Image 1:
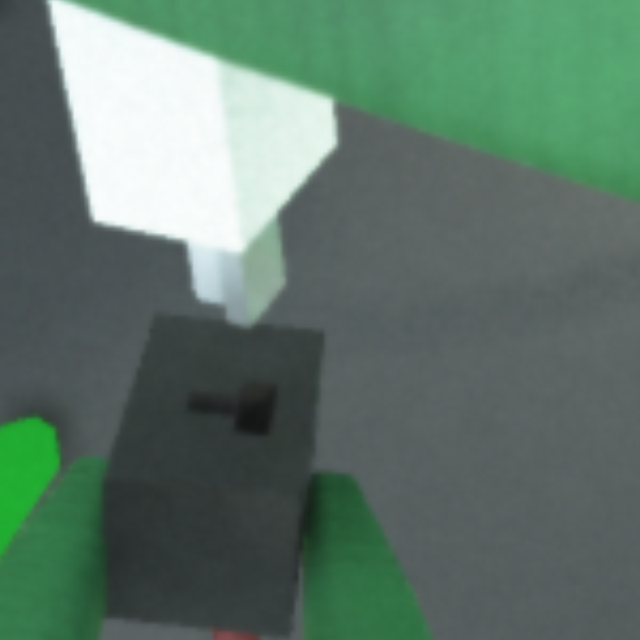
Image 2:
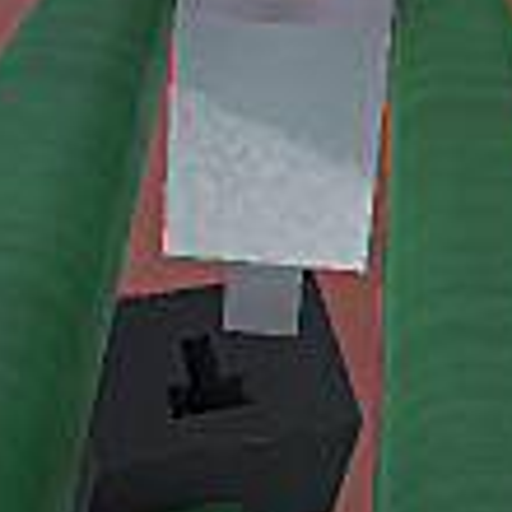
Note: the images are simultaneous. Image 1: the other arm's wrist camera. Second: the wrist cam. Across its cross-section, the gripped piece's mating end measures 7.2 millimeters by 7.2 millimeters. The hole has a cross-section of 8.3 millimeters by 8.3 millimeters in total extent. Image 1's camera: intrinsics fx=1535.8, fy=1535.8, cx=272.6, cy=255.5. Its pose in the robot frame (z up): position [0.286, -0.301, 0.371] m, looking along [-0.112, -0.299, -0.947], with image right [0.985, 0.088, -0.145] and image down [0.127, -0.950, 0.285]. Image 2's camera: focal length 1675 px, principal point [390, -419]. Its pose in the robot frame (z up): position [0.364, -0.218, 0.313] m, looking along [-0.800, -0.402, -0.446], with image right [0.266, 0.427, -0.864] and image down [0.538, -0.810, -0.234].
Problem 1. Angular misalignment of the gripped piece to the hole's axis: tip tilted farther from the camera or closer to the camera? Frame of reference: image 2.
closer

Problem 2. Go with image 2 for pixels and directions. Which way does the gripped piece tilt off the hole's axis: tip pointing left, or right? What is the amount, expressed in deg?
8 degrees right

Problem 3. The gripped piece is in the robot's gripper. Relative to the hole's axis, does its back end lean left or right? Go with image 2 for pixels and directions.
left

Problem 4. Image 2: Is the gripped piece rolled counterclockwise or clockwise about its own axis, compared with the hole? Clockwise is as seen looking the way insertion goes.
clockwise

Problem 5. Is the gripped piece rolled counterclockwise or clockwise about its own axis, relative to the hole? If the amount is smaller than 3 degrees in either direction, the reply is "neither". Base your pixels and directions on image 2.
clockwise

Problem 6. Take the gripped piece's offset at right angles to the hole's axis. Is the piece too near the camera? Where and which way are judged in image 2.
No

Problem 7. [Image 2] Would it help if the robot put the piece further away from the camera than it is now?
No
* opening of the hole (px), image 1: [231, 405]
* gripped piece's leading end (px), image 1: [235, 299]
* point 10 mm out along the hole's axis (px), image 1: [235, 318]
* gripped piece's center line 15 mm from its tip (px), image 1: [215, 166]
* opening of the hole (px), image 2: [204, 373]
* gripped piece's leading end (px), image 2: [262, 305]
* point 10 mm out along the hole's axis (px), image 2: [219, 311]
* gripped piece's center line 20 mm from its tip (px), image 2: [275, 149]
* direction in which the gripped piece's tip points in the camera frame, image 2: [-0.09, 0.91, 0.40]
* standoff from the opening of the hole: 9 mm
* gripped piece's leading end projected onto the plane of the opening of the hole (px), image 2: [248, 360]
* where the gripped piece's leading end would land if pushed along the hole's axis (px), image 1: [231, 376]
